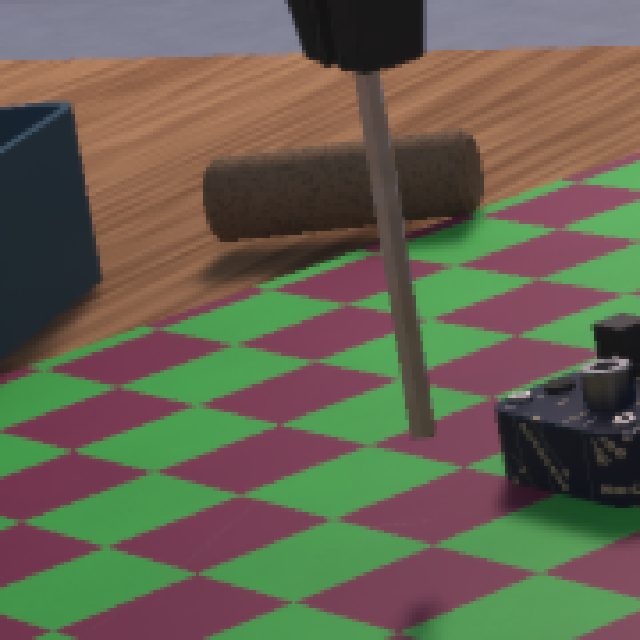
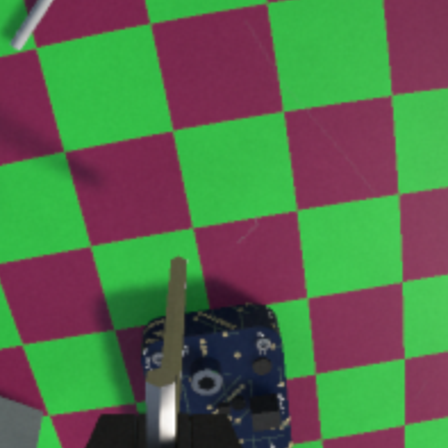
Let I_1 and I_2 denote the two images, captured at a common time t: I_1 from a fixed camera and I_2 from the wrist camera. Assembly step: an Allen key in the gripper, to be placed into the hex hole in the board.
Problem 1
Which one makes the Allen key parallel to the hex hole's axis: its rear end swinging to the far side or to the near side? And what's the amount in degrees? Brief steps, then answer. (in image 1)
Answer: If it were straight, the Allen key would be seen about 74° from end-on
It's seen about 71° from end-on
Its rear end leans 74 - 71 = 3° to the near side, so its leading end points to the far side
Answer: far side, 3°

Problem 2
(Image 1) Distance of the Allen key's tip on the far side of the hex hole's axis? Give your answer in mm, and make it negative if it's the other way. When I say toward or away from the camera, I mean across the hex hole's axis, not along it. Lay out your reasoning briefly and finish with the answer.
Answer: Image 1: leading end at (423, 435), hex hole at (604, 365)
Image 2: leading end at (178, 263), hex hole at (206, 383)
Let g be the gap along the axis, d the offset away from image 1's camera, and s the offset to the right in image 1
s ≈ -31.9 mm
In image 1 it looks -6.2 mm out along the axis: 0.96 g + 0.27 d + 0.01 s = -6.2
In image 2 it looks -4.8 mm across the axis (right is positive): 0.87 d - 0.49 s = -4.8
Solving: g = 0.5 mm, d = -23.5 mm
Answer: -23.5

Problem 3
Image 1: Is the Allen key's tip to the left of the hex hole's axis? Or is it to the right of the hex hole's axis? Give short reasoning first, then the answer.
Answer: Leading end at (423, 435), hex hole at (604, 365)
Gap along the axis ≈ 0.2 mm
Pushed straight in, it lands at (424, 437)
Its miss has a component of 190.0 px left
Scale that way ≈ 5.95 px/mm
Offset = 190.0 / 5.95 = 31.9 mm
Answer: left

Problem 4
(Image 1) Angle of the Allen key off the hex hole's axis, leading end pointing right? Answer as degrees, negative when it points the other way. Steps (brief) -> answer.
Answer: Leading end at (423, 435)
50 mm back along its center line: (377, 140)
If it were straight, that would be at (372, 137)
The difference has a component of 5.0 px right
At about 6.08 px/mm, that's 5.0 / 6.08 = 0.8 mm
Its rear end leans asin(0.8 / 50) = 1° that way, so its leading end points left
Answer: -1

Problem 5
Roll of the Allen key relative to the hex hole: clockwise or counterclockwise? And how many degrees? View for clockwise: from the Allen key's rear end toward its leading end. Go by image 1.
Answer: Can't tell exactly from this view: probably between 38° clockwise and 4° clockwise. I'd look again from closer, or from another side.

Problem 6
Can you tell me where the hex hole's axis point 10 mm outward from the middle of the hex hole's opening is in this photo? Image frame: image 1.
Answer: (594, 308)

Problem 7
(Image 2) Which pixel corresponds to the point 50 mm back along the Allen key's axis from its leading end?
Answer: (170, 389)

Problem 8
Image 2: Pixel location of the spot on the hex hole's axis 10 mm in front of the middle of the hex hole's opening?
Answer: (208, 406)

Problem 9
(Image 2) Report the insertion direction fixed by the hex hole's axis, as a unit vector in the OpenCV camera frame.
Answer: [0.00, -0.55, 0.84]

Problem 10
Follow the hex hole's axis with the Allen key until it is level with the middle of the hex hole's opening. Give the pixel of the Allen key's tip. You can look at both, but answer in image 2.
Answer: (178, 262)

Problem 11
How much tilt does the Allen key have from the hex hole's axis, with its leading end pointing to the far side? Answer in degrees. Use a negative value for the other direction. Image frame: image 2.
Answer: 0

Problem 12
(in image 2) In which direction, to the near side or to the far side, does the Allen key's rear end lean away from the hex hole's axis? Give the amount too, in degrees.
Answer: 0°

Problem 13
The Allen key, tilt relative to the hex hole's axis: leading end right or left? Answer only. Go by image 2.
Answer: right

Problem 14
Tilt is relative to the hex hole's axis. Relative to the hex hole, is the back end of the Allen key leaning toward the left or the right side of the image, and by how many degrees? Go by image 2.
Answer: Toward the left side, 3 degrees

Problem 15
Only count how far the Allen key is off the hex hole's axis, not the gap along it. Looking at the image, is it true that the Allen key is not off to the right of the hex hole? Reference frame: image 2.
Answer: Yes
